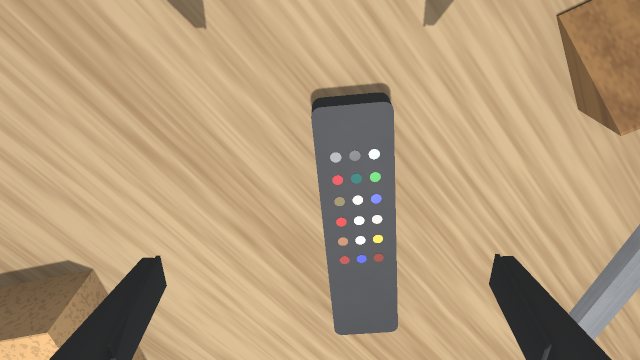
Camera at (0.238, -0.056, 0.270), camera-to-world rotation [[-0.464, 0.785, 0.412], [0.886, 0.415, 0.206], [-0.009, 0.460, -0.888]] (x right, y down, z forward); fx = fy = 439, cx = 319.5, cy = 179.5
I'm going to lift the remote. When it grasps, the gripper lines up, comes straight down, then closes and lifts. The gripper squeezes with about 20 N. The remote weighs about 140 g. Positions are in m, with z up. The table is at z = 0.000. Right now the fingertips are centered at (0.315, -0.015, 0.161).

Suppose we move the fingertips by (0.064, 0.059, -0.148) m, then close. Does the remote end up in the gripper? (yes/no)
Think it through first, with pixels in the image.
Open fingertips: (284, 230) and (431, 230)
Their height above the table: 0.014 m
Way in: clear.
The fingers overlap it by 0.006 m from their tips.
Width at the pads: 0.049 m
Once gripped, the pads press on it about 5° from head-on.
Weight: about 140 g
Center of mass: (359, 227), 0.001 m horizontally from the middle of where it's gripped
The pads can hold that.
Answer: yes
